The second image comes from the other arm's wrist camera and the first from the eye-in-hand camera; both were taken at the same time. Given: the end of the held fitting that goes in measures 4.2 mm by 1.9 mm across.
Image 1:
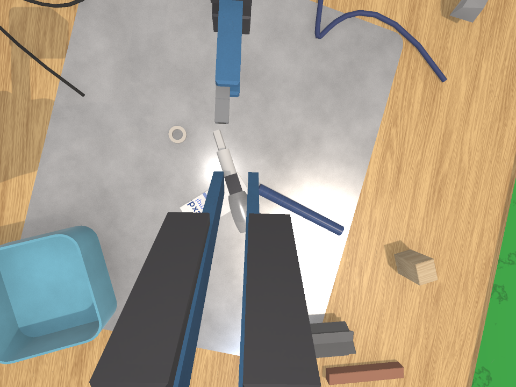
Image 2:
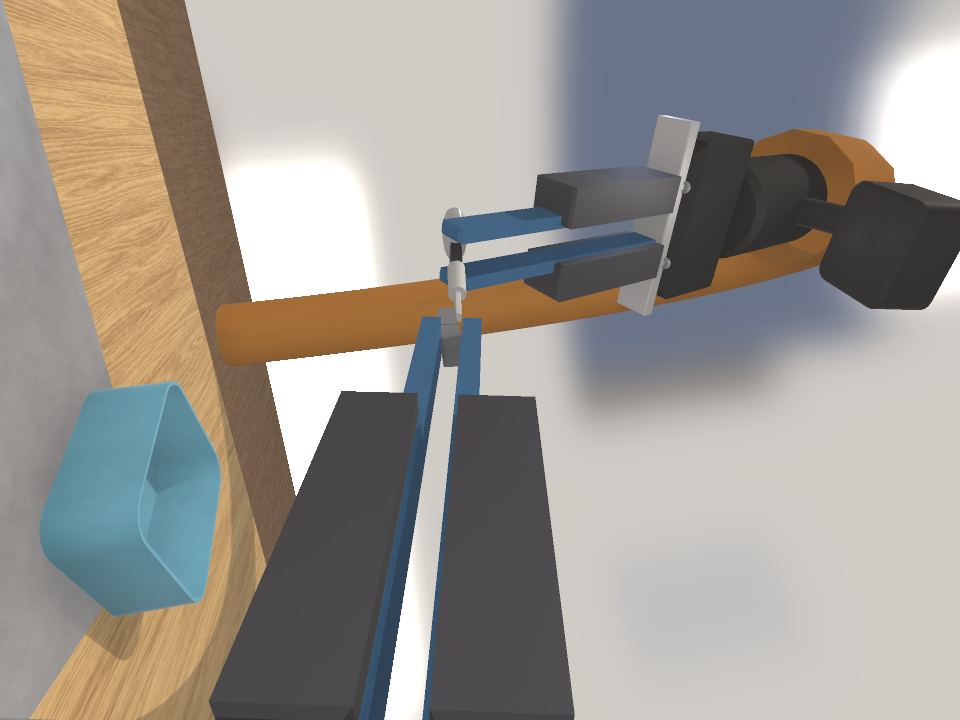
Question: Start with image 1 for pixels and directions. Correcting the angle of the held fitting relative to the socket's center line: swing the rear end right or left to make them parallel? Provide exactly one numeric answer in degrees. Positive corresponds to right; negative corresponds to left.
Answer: -20
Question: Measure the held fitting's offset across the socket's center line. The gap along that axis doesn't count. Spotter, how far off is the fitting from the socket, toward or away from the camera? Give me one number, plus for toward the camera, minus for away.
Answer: +4 mm
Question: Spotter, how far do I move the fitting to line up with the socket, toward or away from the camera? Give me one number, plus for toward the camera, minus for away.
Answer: -4 mm
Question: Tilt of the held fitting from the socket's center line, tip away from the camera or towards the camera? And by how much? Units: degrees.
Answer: away, 5°
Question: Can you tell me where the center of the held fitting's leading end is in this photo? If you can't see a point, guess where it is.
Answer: [216, 130]
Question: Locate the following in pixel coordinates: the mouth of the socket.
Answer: [221, 123]
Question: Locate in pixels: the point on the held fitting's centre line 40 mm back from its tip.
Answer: [240, 205]
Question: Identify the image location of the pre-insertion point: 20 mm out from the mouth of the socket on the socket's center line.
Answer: [220, 161]
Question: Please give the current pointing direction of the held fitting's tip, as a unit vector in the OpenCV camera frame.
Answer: [-0.31, -0.95, 0.03]
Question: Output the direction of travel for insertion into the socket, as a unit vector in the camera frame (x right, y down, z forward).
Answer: [0.04, -1.00, -0.01]
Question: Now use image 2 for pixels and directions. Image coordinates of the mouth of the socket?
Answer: [446, 317]
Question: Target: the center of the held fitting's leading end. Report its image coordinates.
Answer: [458, 317]
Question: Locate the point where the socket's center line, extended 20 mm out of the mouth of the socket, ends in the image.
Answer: [441, 292]
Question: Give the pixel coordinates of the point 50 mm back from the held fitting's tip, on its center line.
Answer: [454, 222]
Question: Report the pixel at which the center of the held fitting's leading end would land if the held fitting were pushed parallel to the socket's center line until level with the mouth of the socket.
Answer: [459, 324]
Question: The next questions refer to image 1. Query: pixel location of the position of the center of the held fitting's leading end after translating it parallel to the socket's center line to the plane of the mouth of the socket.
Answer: [216, 120]
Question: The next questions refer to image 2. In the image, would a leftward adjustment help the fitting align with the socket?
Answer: Yes
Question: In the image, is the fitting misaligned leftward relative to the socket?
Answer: No
